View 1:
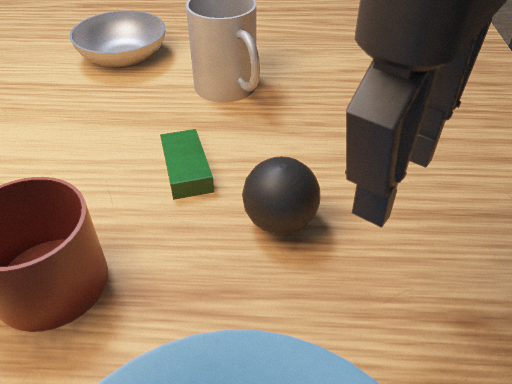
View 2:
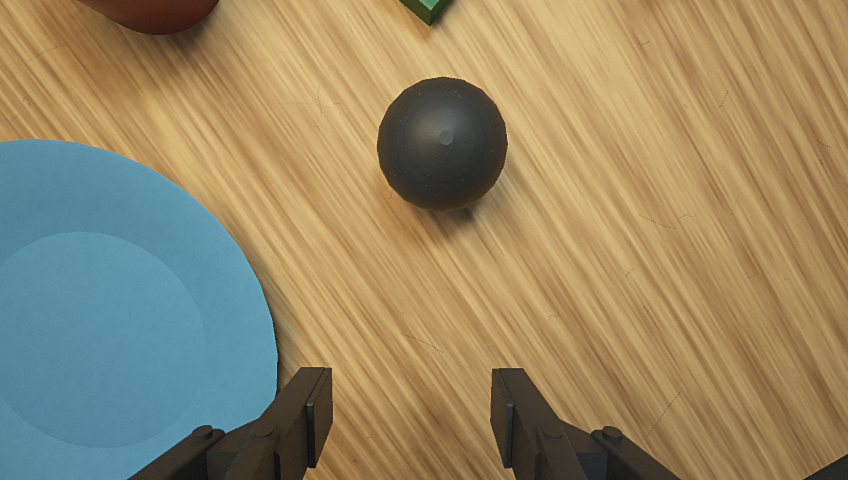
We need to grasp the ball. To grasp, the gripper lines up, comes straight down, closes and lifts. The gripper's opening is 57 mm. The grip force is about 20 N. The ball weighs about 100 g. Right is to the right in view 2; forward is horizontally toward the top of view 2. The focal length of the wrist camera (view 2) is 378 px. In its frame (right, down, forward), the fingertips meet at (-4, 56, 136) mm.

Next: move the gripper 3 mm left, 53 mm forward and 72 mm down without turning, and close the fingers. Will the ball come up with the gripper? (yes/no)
no

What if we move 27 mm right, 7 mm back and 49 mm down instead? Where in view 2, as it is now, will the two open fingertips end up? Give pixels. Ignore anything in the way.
(411, 355) and (526, 355)

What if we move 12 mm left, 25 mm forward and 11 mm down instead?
(305, 317) and (454, 318)

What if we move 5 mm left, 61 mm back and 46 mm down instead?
(347, 461) and (461, 461)

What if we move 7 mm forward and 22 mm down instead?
(344, 351) and (481, 352)

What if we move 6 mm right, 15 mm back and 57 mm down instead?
(370, 364) and (481, 364)

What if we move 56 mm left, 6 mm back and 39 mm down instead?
(232, 363) and (355, 364)

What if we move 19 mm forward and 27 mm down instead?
(346, 318) and (479, 318)
